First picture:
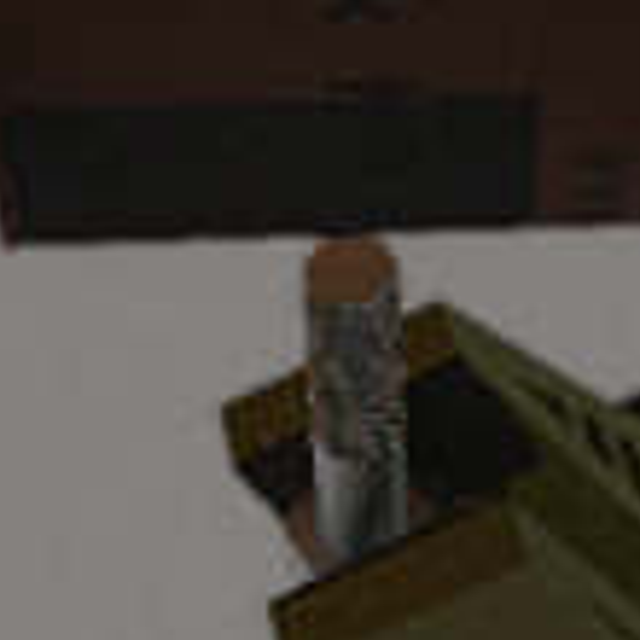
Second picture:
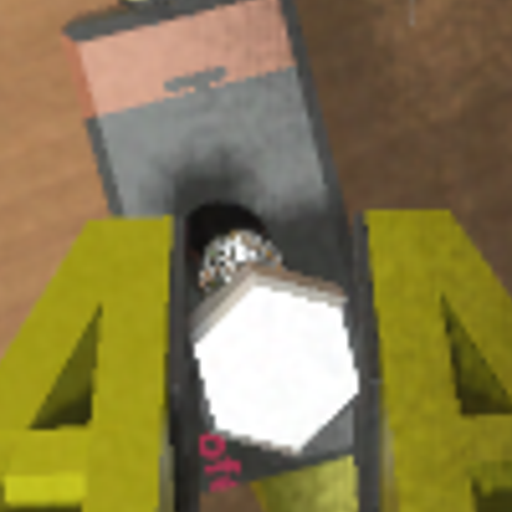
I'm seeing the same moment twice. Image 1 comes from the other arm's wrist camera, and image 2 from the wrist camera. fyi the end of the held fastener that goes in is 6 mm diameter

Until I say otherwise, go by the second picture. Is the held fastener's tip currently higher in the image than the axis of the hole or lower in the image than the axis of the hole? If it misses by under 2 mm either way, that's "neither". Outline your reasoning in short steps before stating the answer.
Tip at (241, 273), hole at (221, 250)
Gap along the axis ≈ 11.9 mm
Pushed straight in, it lands at (238, 244)
Its miss has a component of 5.5 px up in the image
Scale that way ≈ 13.2 px/mm
Offset = 5.5 / 13.2 = 0.4 mm
=> neither

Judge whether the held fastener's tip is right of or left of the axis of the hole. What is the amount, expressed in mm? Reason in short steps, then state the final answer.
Tip at (241, 273), hole at (221, 250)
Gap along the axis ≈ 11.9 mm
Pushed straight in, it lands at (238, 244)
Its miss has a component of 17.0 px right
Scale that way ≈ 13.35 px/mm
Offset = 17.0 / 13.35 = 1.3 mm
=> Right, 1.3 mm

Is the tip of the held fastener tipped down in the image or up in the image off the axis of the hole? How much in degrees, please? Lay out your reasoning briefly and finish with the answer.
Tip at (241, 273)
30 mm back along its center line: (277, 366)
If it were straight, that would be at (249, 371)
The difference has a component of 3.5 px up in the image
At about 17.6 px/mm, that's 3.5 / 17.6 = 0.2 mm
Its rear end leans asin(0.2 / 30) = 0° that way
=> 0°

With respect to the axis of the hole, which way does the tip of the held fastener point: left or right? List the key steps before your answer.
Tip at (241, 273)
30 mm back along its center line: (277, 366)
If it were straight, that would be at (249, 371)
The difference has a component of 27.8 px right
At about 18.07 px/mm, that's 27.8 / 18.07 = 1.5 mm
Its rear end leans asin(1.5 / 30) = 3° that way, so its tip points left
=> Left
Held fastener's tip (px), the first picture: (350, 266)
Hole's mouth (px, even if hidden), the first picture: (347, 114)
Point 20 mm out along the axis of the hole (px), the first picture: (354, 331)
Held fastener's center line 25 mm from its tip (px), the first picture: (361, 519)
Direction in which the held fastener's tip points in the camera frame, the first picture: [-0.02, -0.75, -0.66]
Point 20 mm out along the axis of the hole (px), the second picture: (223, 302)
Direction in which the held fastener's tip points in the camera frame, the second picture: [-0.12, -0.25, 0.96]
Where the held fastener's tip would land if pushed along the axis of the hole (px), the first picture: (346, 132)

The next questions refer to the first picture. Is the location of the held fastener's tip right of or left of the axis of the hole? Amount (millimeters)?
Left, 0.1 mm

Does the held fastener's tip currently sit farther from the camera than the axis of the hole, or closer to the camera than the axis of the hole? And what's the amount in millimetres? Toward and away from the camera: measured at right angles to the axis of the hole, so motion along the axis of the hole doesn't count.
Closer, 1.3 mm

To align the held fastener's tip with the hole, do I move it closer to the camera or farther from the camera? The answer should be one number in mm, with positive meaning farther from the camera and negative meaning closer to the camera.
+1.3
